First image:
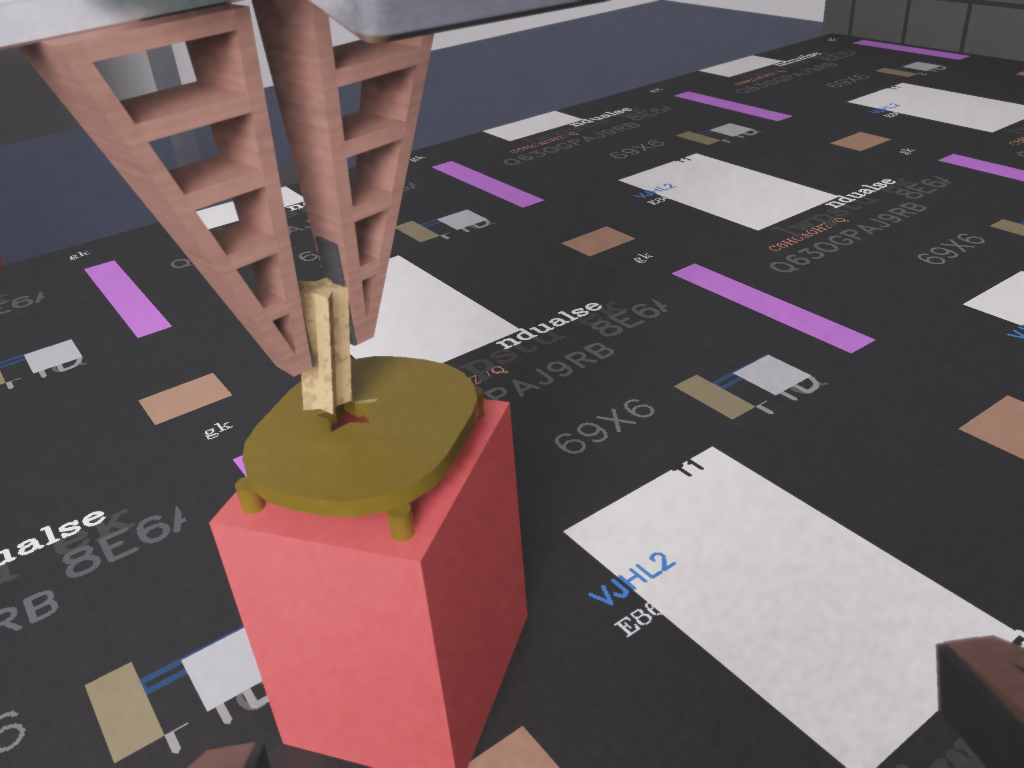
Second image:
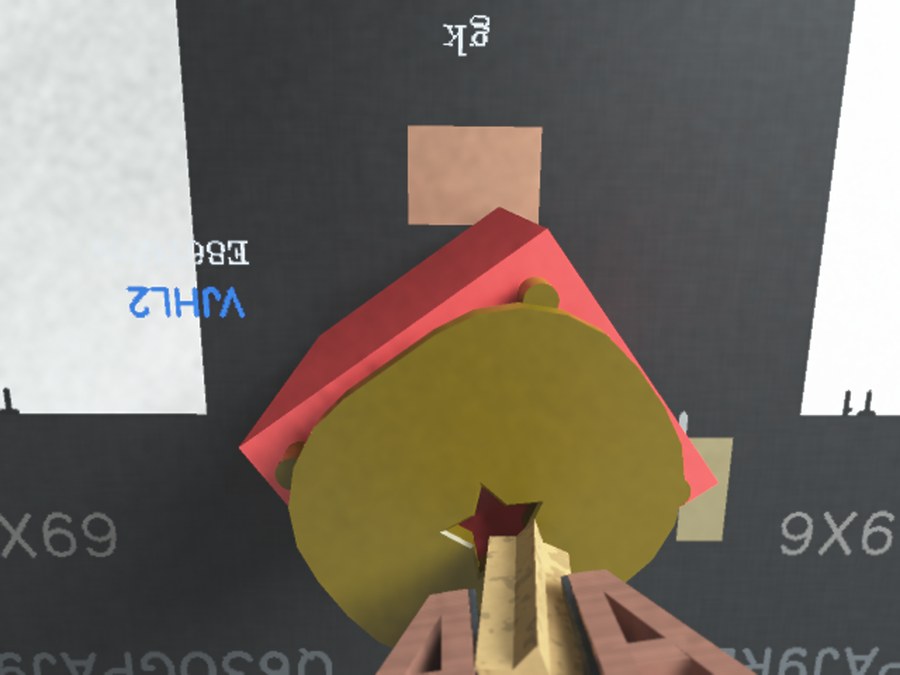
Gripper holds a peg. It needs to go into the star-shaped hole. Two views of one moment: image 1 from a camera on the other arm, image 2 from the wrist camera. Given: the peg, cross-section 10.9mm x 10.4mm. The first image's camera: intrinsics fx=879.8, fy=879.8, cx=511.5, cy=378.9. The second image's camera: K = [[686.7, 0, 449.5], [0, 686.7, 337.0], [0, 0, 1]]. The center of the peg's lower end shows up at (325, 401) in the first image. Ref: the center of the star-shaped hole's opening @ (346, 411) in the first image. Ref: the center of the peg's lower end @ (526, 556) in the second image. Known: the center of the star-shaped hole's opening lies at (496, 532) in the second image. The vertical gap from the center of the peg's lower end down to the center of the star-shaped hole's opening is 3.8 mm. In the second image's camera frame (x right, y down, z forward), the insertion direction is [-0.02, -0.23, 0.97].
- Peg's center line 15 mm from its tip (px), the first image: (322, 342)
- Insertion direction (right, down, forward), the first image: [0.07, 0.84, 0.54]
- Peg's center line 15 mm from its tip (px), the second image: (526, 619)
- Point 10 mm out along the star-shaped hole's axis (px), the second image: (503, 571)
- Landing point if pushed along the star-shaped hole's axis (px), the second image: (522, 542)
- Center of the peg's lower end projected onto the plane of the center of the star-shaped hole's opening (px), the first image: (328, 415)

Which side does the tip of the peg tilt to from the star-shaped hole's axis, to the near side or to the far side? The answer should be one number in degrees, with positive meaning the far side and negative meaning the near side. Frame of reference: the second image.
+4

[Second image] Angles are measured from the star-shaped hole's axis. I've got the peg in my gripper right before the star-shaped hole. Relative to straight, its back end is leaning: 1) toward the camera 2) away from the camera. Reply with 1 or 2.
1

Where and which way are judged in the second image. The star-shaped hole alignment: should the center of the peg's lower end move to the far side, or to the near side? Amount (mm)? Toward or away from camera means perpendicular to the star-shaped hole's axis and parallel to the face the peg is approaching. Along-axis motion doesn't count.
2.4 mm to the near side

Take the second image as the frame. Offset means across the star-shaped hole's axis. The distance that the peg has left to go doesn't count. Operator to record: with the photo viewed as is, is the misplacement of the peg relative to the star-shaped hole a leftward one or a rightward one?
Rightward

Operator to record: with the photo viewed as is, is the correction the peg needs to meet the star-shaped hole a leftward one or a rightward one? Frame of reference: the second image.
Leftward

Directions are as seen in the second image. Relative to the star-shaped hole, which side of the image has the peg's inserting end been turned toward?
Right

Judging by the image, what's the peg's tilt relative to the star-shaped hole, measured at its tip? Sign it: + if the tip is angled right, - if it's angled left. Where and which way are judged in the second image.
7°

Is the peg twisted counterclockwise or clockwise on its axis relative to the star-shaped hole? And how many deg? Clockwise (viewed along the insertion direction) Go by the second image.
27° clockwise

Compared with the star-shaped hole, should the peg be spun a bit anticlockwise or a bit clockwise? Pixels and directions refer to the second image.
anticlockwise
